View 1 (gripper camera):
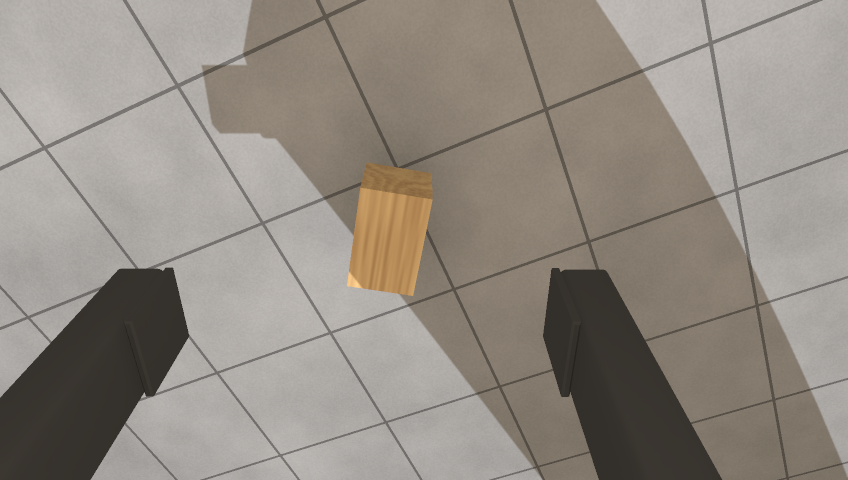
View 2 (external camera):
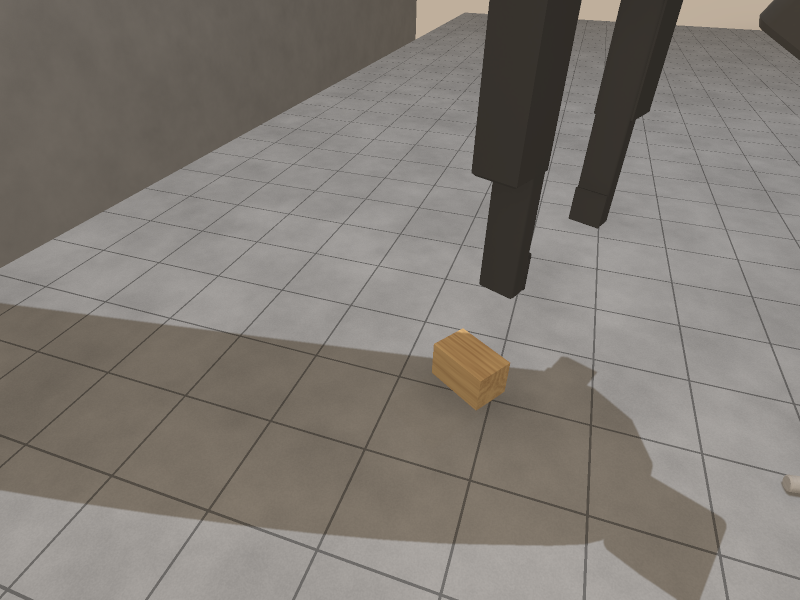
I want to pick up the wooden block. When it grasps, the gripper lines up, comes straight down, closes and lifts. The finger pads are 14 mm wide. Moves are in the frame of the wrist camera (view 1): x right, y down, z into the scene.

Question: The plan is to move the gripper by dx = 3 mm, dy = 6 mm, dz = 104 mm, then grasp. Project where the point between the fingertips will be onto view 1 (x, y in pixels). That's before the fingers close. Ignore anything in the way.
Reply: [403, 286]

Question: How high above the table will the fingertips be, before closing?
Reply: 10 mm

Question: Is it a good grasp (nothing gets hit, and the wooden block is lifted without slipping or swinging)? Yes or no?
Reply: No

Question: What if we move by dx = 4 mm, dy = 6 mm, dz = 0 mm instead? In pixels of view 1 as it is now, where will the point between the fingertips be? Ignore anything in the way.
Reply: [388, 335]
